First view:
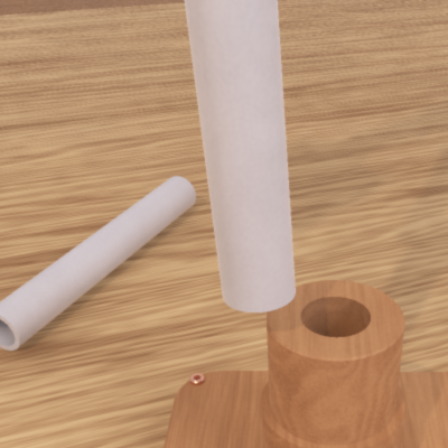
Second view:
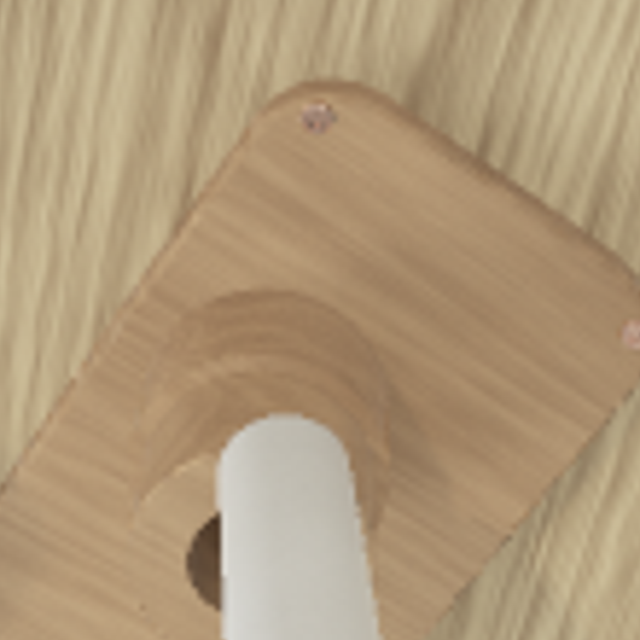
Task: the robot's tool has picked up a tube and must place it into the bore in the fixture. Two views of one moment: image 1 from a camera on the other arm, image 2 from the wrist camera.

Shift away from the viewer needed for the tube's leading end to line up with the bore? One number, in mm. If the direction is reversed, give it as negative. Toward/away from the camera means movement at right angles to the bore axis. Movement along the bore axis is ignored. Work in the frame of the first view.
+4.9
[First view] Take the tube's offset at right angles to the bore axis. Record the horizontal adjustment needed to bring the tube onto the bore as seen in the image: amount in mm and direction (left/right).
15.0 mm right
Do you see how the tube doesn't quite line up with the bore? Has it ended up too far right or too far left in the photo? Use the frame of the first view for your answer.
It's ended up too far left.
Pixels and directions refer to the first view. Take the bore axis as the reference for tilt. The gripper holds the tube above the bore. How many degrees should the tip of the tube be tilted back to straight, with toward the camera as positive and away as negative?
-3°
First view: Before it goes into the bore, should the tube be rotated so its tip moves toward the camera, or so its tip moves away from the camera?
It should be rotated so its tip moves away from the camera.
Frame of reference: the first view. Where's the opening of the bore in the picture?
(335, 316)
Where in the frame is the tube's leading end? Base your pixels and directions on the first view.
(259, 293)
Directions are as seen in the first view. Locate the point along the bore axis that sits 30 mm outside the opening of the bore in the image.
(340, 179)
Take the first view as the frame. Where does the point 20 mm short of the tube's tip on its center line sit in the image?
(249, 194)
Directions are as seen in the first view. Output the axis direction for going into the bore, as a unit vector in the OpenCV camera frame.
[-0.03, 0.78, 0.62]
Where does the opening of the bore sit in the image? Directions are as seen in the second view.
(250, 563)
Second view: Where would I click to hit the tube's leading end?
(284, 475)
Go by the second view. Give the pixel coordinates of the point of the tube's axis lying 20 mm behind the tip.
(293, 562)
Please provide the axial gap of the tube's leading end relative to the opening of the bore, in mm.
8.8
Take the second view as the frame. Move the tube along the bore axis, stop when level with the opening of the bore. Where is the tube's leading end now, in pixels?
(286, 440)
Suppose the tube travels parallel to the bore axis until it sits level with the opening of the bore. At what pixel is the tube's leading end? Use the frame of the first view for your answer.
(261, 330)
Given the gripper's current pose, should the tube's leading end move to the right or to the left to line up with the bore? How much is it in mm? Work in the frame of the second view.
2.9 mm left
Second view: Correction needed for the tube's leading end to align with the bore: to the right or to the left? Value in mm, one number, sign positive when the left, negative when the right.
+2.9
